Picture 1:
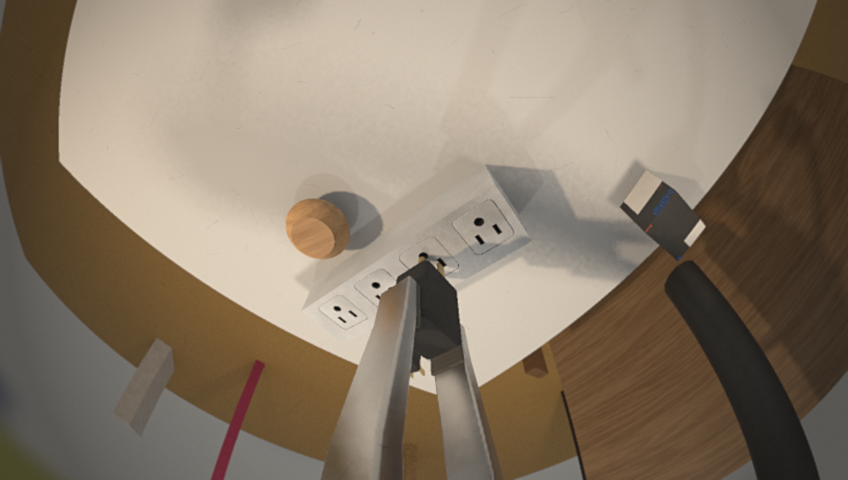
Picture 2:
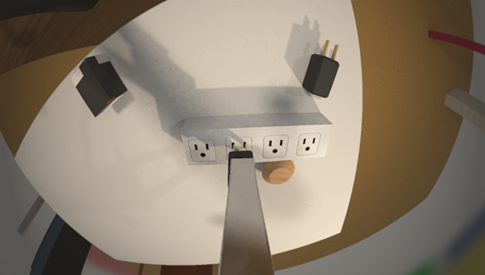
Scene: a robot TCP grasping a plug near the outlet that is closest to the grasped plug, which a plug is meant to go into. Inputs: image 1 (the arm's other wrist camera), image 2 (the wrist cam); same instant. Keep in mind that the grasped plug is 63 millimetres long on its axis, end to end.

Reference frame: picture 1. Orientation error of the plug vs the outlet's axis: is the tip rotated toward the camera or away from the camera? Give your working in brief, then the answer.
If it were straight, the plug would be seen about 38° from end-on
It's seen about 35° from end-on
Its tail end leans 38 - 35 = 3° toward the camera, so its tip points away from the camera
So: Away

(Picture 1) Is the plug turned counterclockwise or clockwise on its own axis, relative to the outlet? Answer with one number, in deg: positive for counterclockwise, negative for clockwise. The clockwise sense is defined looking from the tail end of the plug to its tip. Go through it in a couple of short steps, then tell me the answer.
Across its tip, its midline runs from (419, 270) to (436, 259)
Matched to the outlet, that would run from (419, 270) to (436, 259)
So it's rolled about 0°
So: 0

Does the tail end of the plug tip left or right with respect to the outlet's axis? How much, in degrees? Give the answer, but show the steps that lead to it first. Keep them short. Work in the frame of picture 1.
Tip at (427, 265)
50 mm back along its center line: (426, 321)
If it were straight, that would be at (426, 324)
The difference has a component of 0.4 px left
At about 1.96 px/mm, that's 0.4 / 1.96 = 0.2 mm
Its tail end leans asin(0.2 / 50) = 0° that way
So: 0 deg

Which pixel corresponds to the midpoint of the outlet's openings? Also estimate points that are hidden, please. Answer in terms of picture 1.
(429, 262)

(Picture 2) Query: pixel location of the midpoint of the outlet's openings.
(239, 149)

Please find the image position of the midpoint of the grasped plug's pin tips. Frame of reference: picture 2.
(240, 150)

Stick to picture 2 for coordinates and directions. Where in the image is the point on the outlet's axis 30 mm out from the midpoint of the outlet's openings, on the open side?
(240, 166)

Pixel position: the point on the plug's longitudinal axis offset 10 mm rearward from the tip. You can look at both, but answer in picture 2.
(240, 156)

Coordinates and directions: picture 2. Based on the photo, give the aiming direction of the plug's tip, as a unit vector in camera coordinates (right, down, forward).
[-0.05, -0.55, 0.84]

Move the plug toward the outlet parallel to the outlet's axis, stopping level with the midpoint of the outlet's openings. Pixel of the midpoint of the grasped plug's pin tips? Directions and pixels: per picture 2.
(240, 148)

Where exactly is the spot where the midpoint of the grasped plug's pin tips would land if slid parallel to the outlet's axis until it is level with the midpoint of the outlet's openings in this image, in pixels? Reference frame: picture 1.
(427, 263)
